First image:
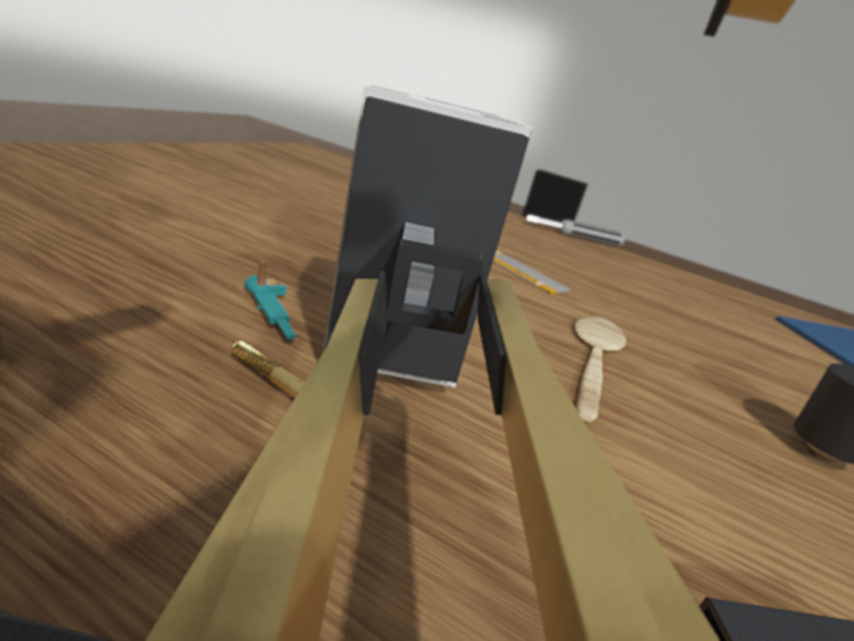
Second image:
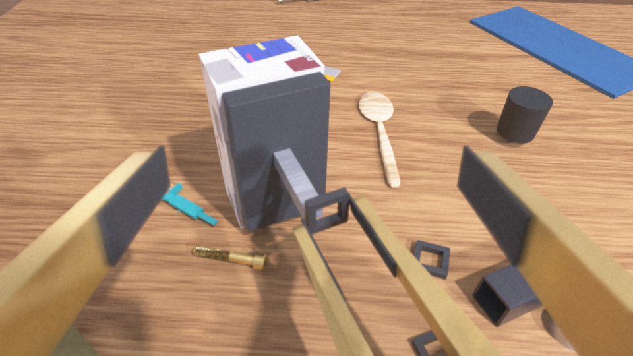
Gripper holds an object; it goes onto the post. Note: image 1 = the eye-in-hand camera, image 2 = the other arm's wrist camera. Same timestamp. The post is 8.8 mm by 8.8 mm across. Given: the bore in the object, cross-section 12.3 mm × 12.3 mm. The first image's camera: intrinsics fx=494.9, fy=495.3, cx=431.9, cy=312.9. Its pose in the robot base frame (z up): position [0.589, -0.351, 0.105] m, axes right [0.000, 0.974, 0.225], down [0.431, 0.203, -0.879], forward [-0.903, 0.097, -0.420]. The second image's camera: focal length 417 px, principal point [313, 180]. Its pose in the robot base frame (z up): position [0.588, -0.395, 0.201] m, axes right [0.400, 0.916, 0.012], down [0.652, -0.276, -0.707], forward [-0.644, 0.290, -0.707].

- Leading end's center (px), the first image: [433, 284]
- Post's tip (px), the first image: [411, 287]
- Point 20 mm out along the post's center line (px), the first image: [408, 325]
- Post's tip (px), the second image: [313, 212]
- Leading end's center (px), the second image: [325, 207]
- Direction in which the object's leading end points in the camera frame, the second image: [-0.40, -0.65, 0.64]
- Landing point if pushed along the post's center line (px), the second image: [323, 205]
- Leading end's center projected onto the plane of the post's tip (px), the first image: [433, 282]
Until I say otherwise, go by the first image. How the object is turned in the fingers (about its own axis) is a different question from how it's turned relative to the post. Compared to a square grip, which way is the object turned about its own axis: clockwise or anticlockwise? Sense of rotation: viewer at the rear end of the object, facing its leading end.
Clockwise
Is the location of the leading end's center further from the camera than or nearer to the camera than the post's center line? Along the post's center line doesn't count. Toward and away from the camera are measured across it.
Nearer
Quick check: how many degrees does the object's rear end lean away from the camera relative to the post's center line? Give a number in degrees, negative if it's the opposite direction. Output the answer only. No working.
0.0
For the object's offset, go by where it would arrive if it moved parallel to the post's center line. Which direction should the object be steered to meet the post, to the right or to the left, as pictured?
It should be steered to the left.
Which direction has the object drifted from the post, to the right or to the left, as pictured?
It has drifted to the right.
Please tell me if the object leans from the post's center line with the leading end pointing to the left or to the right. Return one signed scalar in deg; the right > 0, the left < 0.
0.0
